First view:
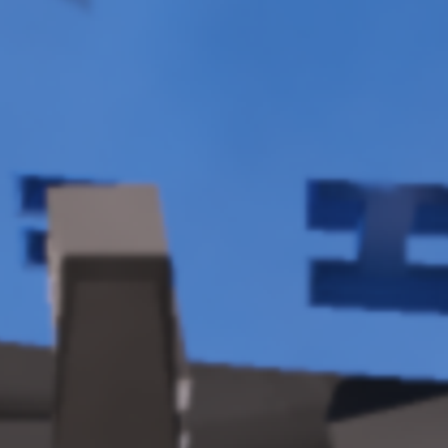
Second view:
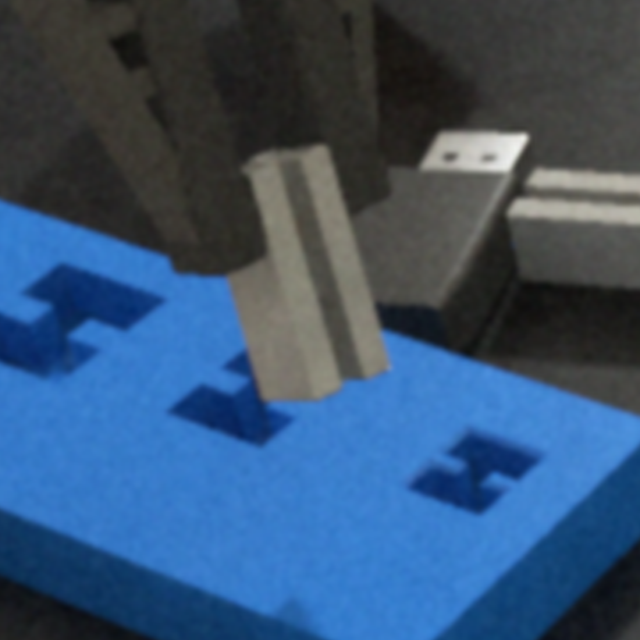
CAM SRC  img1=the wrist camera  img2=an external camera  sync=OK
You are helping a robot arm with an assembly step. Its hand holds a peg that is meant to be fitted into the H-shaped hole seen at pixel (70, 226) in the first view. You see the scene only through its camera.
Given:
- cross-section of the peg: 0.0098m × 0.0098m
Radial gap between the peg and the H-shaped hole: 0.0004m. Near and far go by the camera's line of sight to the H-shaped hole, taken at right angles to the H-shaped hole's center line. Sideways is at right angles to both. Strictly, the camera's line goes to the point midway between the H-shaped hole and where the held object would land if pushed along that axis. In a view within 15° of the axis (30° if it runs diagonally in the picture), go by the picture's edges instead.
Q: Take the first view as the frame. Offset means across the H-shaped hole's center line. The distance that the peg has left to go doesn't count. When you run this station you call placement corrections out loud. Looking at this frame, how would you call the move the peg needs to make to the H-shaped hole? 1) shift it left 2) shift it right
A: 1
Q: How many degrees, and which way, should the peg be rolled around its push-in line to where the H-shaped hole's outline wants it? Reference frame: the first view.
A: 6° counterclockwise.
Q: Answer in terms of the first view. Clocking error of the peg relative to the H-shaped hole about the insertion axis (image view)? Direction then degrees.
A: CW 6 deg
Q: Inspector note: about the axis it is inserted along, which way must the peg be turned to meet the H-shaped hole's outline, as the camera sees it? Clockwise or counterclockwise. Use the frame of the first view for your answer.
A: counterclockwise
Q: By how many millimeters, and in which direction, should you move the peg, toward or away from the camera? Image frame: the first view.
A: 12.5 mm away from the camera
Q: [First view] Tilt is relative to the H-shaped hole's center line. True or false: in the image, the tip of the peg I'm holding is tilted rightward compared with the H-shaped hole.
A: False
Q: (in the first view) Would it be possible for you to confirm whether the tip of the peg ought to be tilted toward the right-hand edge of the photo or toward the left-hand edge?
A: It ought to be tilted toward the right-hand edge.
